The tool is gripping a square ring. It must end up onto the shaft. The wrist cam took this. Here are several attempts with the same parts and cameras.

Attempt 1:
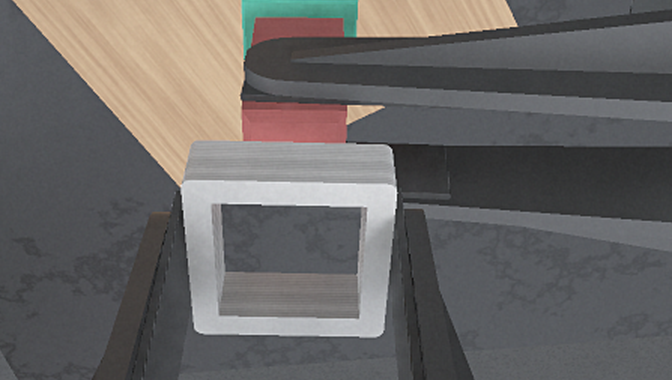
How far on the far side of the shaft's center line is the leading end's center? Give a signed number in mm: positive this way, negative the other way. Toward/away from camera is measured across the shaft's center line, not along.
0.0
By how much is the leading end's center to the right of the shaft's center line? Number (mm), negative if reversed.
0.0
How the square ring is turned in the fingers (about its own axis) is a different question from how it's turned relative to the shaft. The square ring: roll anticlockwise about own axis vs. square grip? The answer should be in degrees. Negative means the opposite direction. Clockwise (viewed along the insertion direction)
-2
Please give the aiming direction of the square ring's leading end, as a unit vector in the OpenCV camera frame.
[0.00, -0.61, 0.79]
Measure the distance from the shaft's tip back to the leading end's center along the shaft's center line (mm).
17.1 mm

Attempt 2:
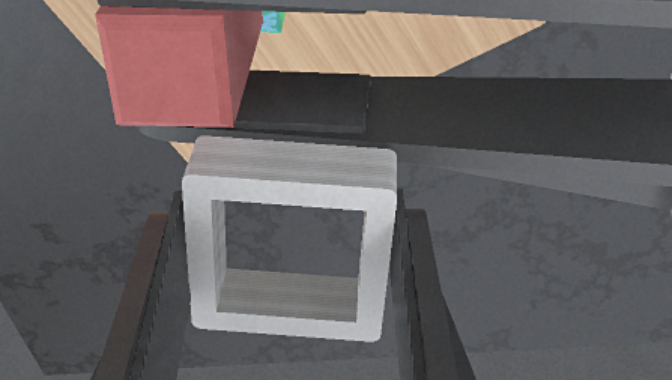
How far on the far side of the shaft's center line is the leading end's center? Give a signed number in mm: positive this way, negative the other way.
17.2
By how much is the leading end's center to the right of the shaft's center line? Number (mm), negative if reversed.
23.6
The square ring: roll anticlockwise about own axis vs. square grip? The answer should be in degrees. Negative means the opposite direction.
-3
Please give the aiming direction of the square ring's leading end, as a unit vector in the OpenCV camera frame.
[0.06, -0.61, 0.79]
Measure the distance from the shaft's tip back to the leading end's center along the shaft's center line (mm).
1.8 mm

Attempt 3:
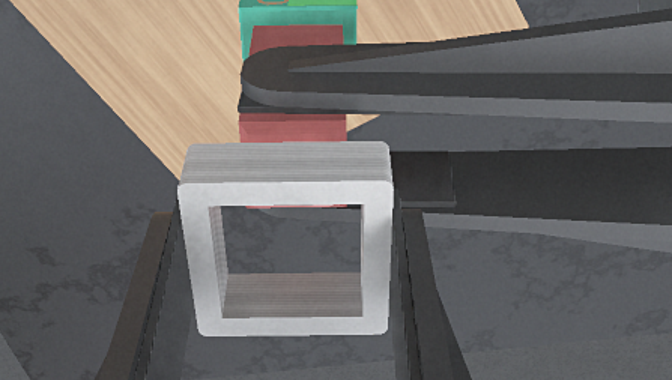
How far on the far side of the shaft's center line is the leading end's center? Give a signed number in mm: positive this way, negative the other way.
0.0
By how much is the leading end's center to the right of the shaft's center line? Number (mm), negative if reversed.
0.0
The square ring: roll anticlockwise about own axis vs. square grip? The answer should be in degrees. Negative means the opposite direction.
0
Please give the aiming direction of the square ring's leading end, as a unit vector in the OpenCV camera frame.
[0.00, -0.61, 0.79]
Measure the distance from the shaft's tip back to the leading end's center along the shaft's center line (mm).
13.6 mm

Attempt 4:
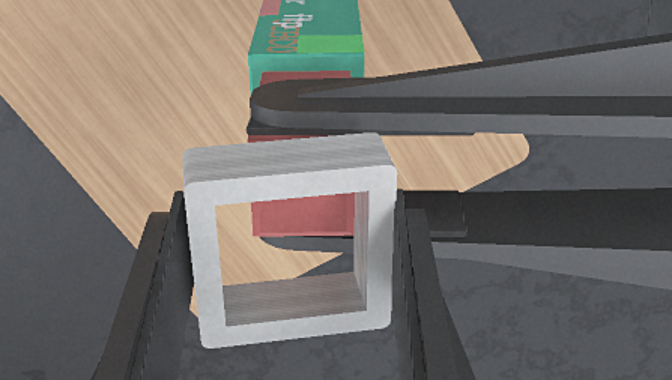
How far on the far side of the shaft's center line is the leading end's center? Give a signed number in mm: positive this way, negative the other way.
0.5
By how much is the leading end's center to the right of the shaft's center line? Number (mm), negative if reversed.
-2.2
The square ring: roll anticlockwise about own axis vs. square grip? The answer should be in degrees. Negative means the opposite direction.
0
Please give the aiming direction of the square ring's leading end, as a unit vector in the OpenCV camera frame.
[-0.17, -0.53, 0.83]
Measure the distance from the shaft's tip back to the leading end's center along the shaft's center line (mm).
9.7 mm

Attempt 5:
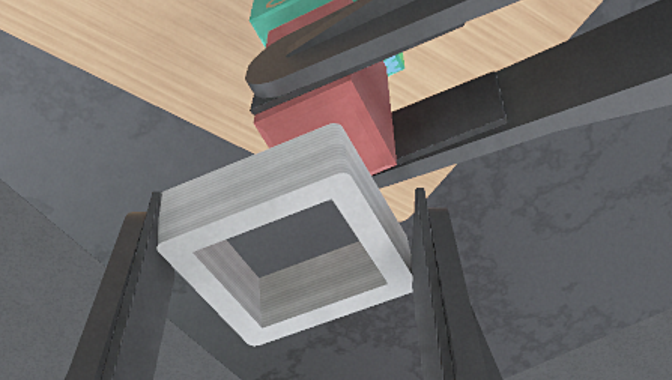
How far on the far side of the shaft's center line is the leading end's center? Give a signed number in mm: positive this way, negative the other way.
4.9
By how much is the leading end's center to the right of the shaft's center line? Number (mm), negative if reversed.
-5.3
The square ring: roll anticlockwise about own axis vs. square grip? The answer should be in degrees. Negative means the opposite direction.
23
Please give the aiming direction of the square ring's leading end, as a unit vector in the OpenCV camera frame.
[-0.11, -0.73, 0.68]
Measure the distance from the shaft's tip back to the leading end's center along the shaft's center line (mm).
12.7 mm
